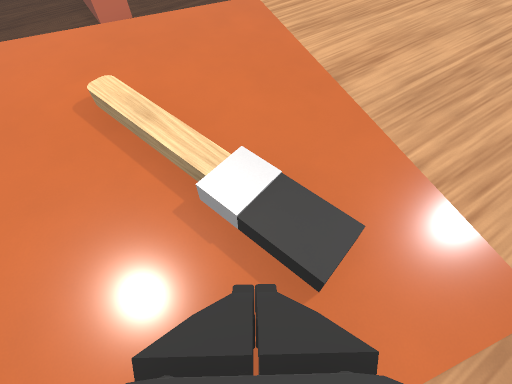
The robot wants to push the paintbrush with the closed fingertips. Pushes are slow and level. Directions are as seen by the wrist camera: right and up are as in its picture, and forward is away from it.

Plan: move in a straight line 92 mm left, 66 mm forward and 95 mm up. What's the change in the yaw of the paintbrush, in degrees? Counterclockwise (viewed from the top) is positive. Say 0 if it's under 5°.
0

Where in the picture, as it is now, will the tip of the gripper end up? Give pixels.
[103, 101]
